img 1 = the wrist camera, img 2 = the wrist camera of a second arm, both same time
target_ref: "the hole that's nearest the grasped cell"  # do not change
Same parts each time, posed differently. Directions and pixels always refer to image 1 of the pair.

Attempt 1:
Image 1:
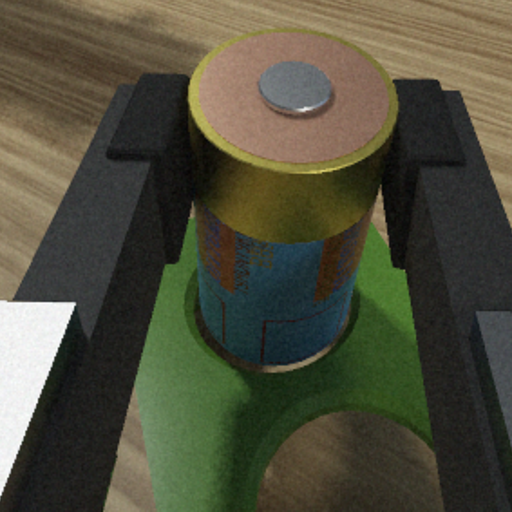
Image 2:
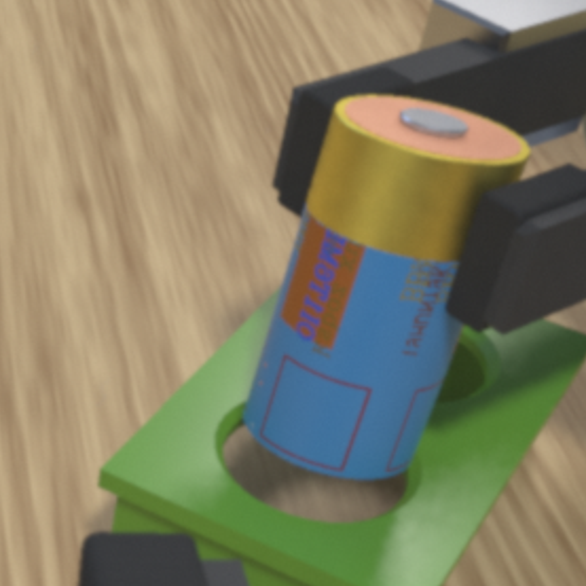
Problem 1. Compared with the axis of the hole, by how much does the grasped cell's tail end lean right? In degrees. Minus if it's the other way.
3
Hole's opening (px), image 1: [272, 293]
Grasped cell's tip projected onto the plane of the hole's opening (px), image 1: [275, 301]

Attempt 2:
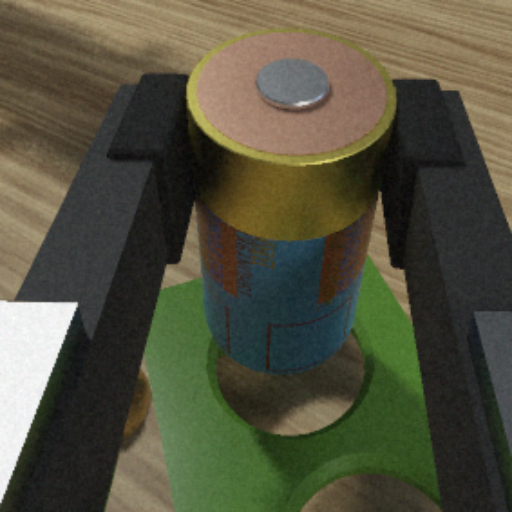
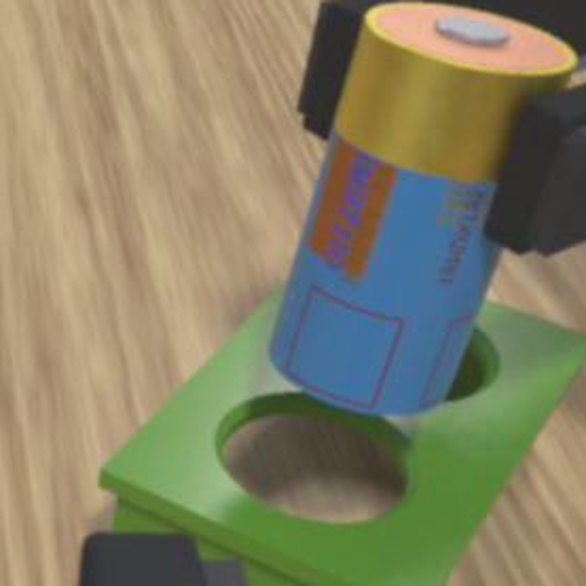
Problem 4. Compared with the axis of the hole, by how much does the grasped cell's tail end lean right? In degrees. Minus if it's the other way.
2
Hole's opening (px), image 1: [290, 354]
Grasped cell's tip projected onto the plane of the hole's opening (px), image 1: [280, 358]

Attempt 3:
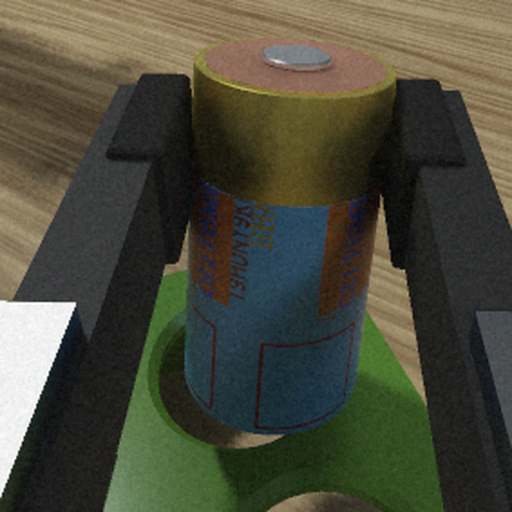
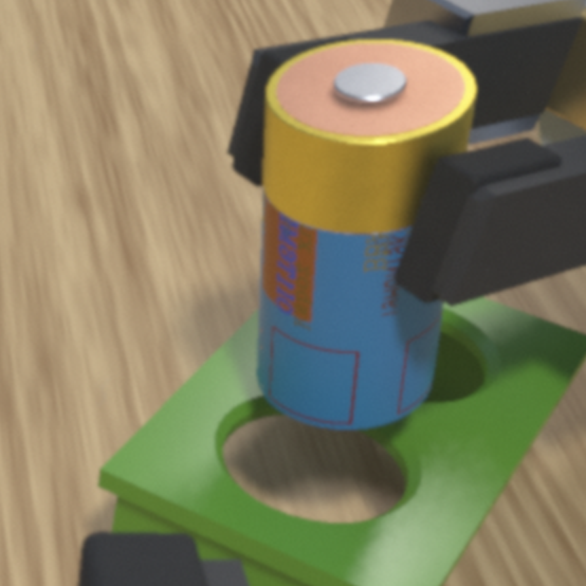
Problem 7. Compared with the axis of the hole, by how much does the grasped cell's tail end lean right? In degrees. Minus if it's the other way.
3
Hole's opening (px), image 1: [242, 359]
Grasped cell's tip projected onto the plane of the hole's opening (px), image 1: [270, 401]
